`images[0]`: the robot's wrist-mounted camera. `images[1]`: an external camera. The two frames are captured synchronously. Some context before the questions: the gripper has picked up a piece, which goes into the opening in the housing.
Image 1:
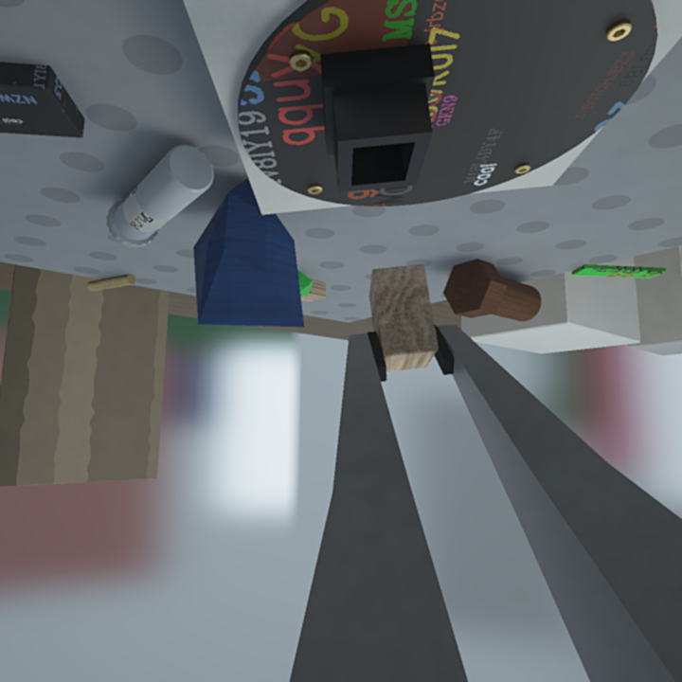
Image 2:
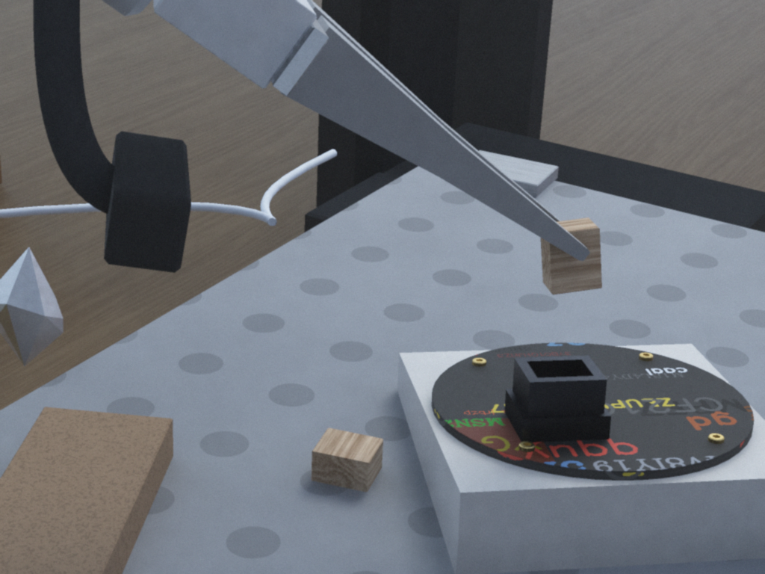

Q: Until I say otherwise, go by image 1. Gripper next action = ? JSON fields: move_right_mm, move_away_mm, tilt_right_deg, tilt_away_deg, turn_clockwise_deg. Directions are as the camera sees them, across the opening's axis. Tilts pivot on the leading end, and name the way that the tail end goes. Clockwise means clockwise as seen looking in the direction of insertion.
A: {"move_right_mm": 0.3, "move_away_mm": -2.3, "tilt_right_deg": -1, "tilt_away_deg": 6, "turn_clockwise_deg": 0}
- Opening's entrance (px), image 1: x=381, y=165
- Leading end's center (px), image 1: x=394, y=280
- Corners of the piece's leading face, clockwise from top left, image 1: x=371, y=268, x=424, y=263, x=414, y=290, x=368, y=295
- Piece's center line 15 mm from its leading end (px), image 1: x=402, y=334
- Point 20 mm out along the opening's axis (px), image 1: x=390, y=236
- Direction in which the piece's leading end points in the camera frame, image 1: [-0.11, -0.95, 0.28]
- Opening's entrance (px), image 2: x=559, y=368
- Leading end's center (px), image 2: x=572, y=285
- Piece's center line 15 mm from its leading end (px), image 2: x=570, y=245
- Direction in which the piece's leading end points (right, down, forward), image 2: [0.09, 0.94, 0.34]
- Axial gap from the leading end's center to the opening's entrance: 31.1 mm
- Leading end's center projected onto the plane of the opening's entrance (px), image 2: x=566, y=368
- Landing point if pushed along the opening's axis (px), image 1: x=380, y=169
